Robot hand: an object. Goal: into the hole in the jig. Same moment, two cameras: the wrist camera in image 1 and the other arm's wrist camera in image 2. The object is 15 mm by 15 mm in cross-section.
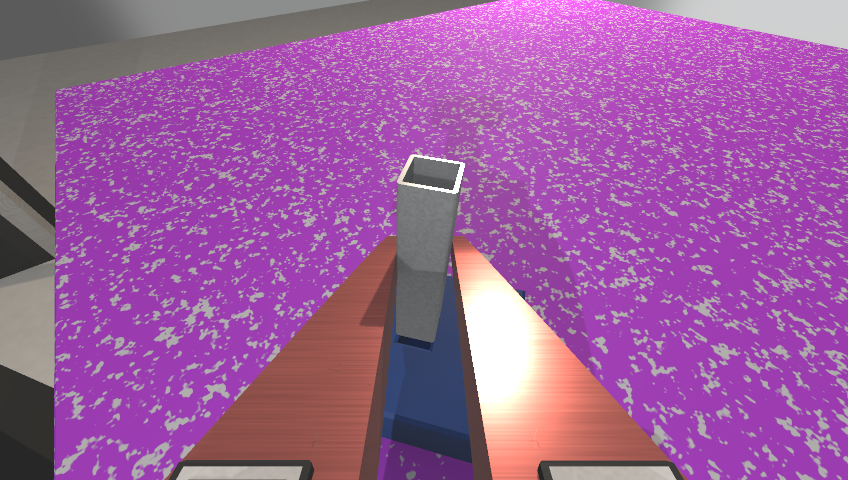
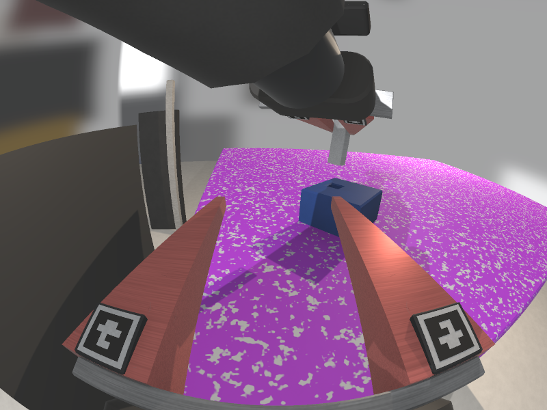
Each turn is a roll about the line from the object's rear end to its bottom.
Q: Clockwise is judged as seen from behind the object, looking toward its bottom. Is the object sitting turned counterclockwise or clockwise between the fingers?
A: clockwise
